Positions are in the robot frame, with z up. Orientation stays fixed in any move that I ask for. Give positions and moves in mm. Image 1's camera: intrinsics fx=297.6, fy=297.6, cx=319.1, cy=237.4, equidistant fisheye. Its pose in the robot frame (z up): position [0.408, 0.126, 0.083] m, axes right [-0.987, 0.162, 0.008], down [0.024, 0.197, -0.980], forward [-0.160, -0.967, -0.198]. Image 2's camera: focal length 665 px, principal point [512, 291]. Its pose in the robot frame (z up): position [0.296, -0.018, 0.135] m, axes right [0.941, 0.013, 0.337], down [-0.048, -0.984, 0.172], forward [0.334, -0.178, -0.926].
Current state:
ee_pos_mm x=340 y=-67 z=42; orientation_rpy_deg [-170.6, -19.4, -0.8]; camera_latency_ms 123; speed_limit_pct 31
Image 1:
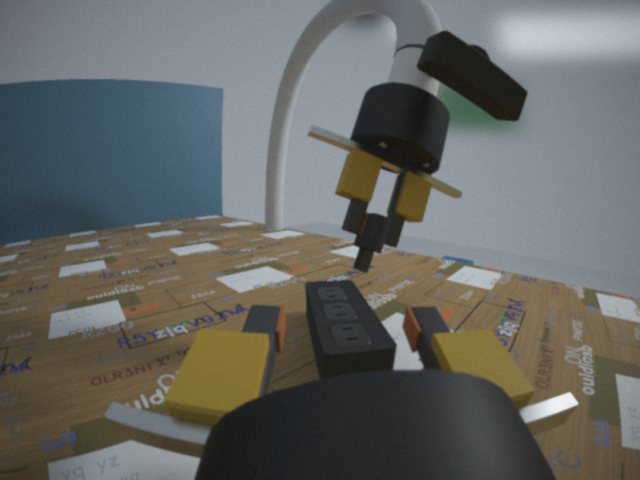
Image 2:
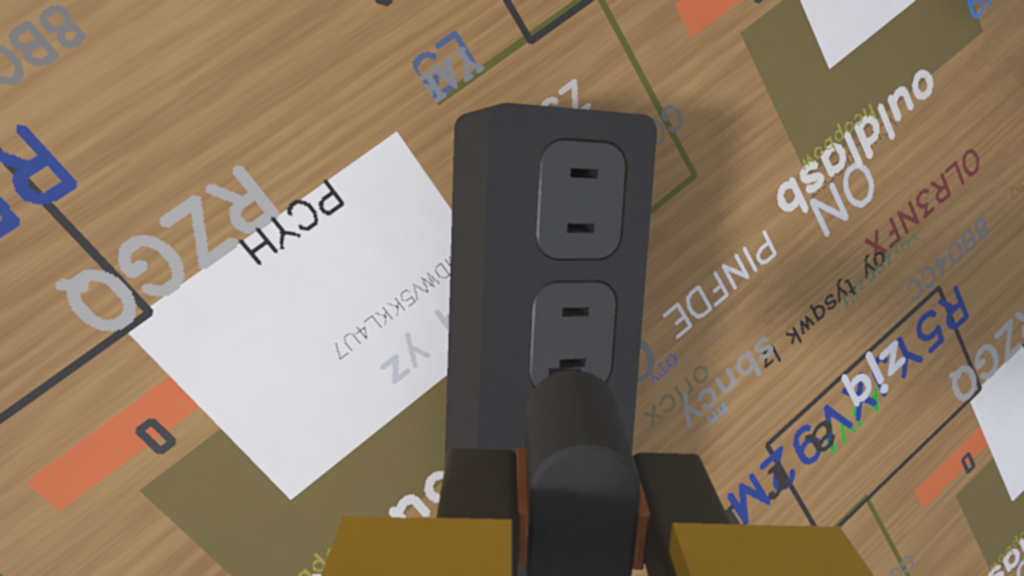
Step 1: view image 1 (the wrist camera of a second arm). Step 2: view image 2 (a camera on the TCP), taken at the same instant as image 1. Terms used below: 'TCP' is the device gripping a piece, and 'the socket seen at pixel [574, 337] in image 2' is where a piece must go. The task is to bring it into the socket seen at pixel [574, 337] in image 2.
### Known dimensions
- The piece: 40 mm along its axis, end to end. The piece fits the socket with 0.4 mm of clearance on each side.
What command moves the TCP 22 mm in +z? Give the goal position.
x=340 y=-67 z=64
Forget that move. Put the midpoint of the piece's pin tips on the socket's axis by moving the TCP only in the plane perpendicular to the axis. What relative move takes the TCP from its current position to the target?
x=15 y=5 z=0
